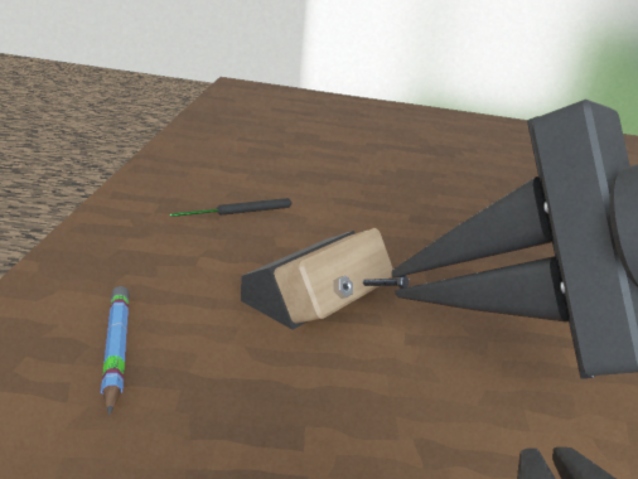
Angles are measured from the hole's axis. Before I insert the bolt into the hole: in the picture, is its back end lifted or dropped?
Dropped

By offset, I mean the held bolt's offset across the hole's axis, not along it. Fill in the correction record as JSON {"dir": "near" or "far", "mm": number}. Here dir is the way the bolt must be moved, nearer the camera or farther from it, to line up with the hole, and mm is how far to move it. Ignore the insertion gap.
{"dir": "near", "mm": 4.0}

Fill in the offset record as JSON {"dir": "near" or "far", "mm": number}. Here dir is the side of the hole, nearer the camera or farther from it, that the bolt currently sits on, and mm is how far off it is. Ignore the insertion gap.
{"dir": "far", "mm": 4.0}

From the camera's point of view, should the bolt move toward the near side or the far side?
Toward the near side.
